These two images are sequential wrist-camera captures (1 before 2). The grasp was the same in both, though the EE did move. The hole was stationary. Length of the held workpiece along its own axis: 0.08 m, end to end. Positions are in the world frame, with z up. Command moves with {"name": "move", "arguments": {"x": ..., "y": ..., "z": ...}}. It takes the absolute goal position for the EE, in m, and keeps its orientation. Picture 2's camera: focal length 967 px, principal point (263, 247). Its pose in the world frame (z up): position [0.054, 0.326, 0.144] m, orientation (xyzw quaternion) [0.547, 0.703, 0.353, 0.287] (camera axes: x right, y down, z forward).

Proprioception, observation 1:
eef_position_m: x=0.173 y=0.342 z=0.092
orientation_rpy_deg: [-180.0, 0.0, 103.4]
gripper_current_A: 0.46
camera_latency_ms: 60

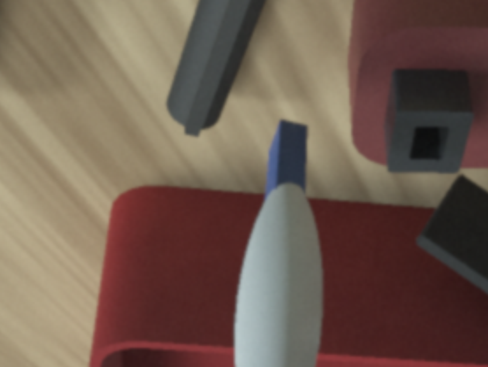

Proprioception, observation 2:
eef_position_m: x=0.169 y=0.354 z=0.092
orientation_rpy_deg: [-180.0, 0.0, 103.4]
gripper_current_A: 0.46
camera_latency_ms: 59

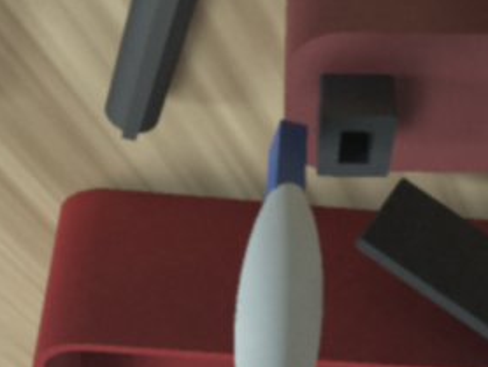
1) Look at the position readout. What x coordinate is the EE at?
0.169
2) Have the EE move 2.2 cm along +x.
{"name": "move", "arguments": {"x": 0.191, "y": 0.354, "z": 0.092}}
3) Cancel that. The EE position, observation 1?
x=0.173 y=0.342 z=0.092
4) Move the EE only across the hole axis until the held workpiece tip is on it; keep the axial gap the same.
{"name": "move", "arguments": {"x": 0.170, "y": 0.366, "z": 0.092}}
